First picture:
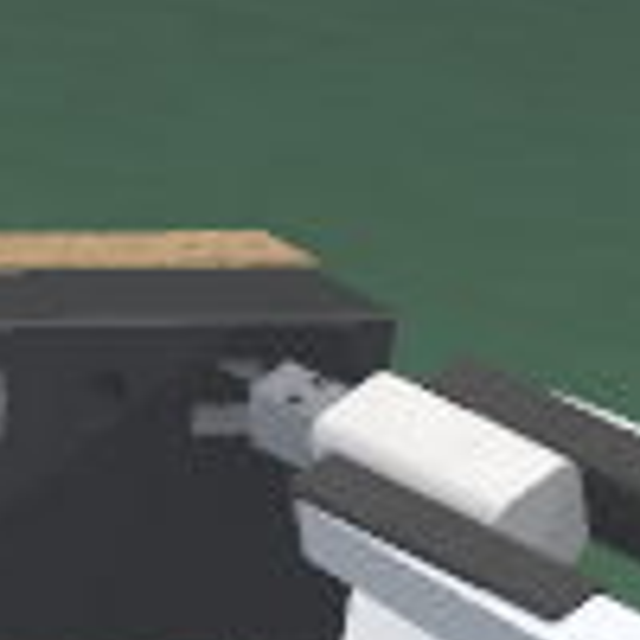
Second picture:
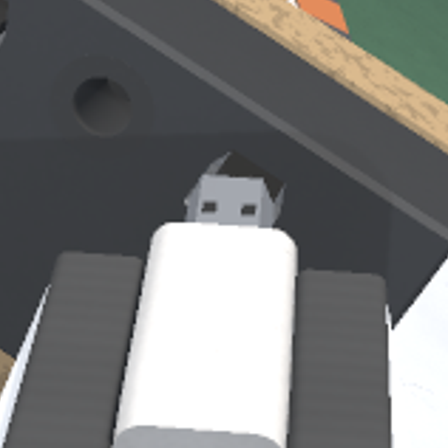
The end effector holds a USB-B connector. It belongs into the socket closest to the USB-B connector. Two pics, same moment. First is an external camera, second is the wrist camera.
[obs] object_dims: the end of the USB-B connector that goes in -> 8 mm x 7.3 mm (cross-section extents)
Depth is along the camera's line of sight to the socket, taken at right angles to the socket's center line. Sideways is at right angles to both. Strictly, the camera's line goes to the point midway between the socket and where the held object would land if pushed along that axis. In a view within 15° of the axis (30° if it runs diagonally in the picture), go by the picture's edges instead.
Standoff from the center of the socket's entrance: 8 mm
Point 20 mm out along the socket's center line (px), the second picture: (186, 278)
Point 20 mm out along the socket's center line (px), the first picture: (331, 454)
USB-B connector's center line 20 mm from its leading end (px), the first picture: (408, 465)
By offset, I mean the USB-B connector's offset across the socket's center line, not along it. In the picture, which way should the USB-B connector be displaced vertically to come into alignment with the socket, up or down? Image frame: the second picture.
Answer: Down
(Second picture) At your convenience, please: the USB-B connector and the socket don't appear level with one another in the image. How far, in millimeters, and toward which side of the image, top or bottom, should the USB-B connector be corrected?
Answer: Toward the bottom, 2 mm
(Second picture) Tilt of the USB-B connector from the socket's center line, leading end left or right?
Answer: Left
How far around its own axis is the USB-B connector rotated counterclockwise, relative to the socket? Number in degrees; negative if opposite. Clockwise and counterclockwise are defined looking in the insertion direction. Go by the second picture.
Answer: +27
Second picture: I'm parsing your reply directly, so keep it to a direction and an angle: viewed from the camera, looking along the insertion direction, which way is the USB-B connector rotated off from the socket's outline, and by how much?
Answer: counterclockwise 27°
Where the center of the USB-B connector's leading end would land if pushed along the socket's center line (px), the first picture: (233, 377)
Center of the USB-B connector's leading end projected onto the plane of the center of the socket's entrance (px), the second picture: (250, 178)
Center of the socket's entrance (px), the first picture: (230, 397)
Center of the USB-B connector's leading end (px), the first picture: (273, 399)
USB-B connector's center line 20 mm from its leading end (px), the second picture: (215, 337)
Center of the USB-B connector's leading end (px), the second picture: (231, 208)
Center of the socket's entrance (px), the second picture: (239, 196)
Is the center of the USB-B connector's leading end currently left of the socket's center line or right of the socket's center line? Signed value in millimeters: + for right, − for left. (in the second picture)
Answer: +1
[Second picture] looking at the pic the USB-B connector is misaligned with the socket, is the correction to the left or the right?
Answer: to the left
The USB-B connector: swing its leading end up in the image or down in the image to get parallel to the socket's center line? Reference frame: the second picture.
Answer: Down
